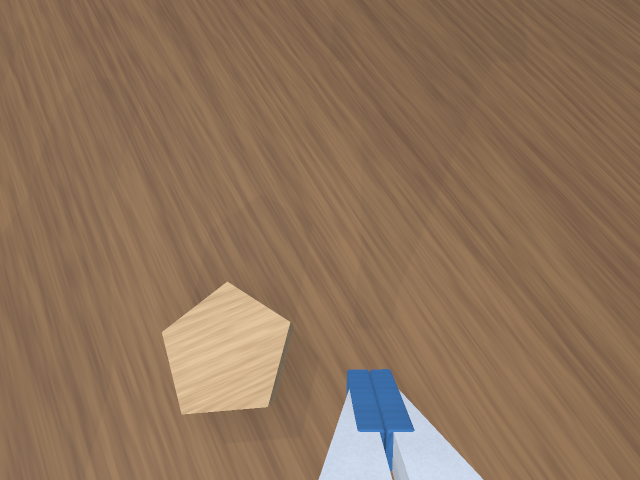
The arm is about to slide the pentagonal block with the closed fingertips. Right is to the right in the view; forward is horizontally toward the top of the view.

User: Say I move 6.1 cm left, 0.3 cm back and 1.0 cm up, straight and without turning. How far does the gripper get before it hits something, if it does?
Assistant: About 2.7 cm

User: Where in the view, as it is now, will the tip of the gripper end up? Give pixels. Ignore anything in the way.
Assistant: (185, 396)

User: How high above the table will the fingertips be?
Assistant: 2.4 cm
